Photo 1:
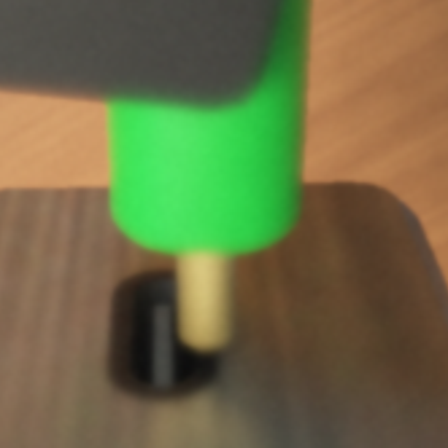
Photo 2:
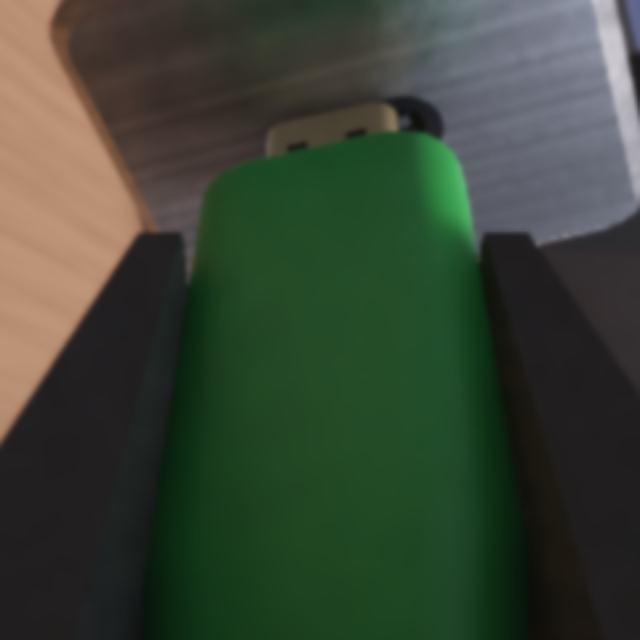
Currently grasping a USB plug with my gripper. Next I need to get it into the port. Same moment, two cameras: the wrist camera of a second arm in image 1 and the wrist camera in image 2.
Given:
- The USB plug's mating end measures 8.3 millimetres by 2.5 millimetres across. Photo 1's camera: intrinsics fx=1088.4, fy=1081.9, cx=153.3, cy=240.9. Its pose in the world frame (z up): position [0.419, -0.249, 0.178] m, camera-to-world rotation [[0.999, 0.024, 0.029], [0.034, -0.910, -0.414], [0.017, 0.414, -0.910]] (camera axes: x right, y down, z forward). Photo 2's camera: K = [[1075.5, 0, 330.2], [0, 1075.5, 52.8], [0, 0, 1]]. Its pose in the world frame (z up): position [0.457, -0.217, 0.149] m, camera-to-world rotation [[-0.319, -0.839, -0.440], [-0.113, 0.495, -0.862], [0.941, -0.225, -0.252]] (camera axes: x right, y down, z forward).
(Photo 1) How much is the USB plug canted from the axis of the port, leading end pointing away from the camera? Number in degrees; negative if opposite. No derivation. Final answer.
0

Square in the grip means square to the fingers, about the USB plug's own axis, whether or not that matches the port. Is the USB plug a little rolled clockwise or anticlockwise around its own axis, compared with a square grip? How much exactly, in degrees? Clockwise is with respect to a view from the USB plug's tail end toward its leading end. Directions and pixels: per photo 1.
15 degrees anticlockwise

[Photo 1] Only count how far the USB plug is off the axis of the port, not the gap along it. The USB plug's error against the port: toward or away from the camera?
Away

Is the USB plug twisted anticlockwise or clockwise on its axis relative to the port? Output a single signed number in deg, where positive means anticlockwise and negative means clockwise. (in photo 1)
-2

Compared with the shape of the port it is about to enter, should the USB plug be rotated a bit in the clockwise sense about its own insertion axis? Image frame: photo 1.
No

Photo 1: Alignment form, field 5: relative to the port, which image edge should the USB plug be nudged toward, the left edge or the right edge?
Left edge

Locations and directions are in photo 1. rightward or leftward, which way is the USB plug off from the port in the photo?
rightward
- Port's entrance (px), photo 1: (162, 330)
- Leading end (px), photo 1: (206, 301)
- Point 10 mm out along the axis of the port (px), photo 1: (157, 143)
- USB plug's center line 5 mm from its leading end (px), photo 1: (206, 212)
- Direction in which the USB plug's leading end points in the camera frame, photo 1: [0.02, 0.86, 0.51]
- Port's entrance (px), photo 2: (360, 140)
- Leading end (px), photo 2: (331, 126)
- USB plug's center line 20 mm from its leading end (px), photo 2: (333, 369)
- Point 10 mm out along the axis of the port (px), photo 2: (365, 244)
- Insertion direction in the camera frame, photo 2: [0.00, -0.52, 0.85]
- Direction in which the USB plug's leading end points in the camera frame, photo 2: [0.00, -0.52, 0.85]
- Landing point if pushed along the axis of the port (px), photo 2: (331, 119)
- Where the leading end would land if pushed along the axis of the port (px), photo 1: (206, 314)

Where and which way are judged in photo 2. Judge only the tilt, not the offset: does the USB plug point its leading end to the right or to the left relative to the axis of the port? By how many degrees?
0 degrees
